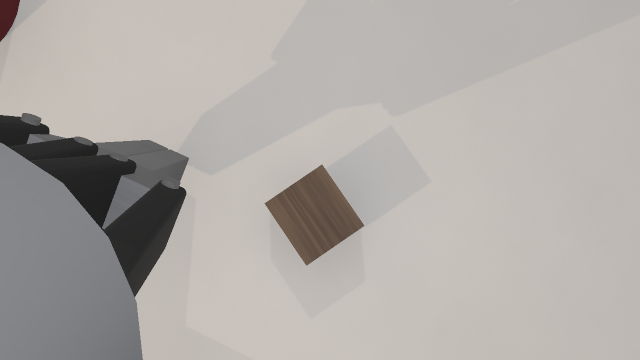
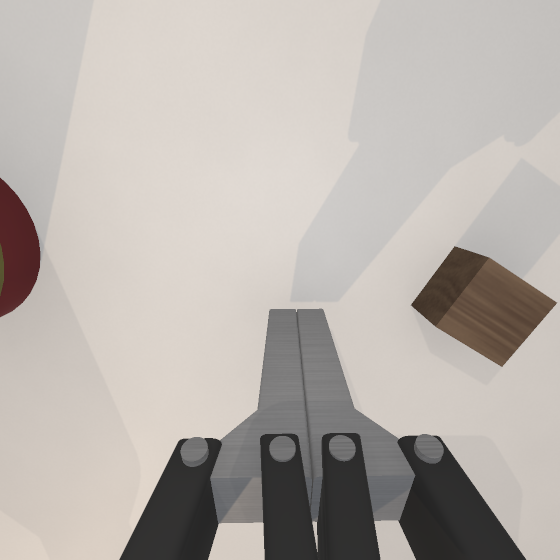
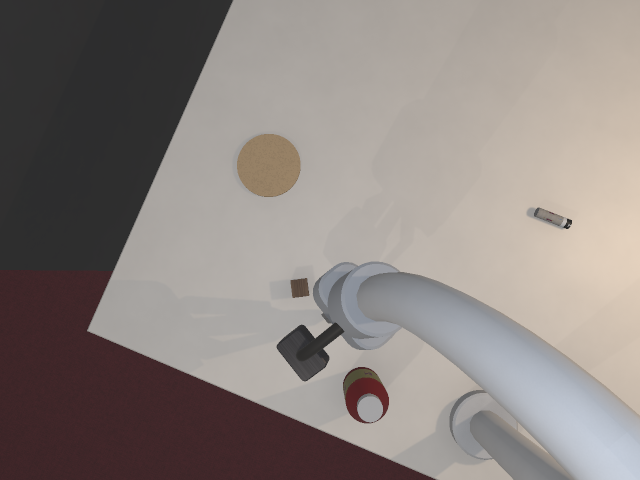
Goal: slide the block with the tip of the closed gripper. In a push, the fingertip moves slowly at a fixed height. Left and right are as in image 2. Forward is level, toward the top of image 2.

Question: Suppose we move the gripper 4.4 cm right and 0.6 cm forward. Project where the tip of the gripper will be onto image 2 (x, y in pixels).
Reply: (440, 310)

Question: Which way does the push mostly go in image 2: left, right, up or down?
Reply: right

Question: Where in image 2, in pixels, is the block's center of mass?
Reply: (477, 304)

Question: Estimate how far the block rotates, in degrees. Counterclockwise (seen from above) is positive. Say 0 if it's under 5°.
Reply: 0

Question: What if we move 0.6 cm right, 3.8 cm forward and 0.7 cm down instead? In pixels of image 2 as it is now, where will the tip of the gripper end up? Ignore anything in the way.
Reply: (316, 199)

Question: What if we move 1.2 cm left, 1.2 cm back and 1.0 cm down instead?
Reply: (259, 350)
